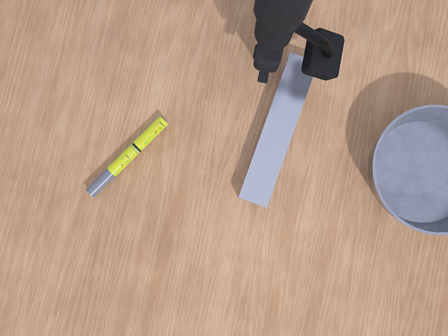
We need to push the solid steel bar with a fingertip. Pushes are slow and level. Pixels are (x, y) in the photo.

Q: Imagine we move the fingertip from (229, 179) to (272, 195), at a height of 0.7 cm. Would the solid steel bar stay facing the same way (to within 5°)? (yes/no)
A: no
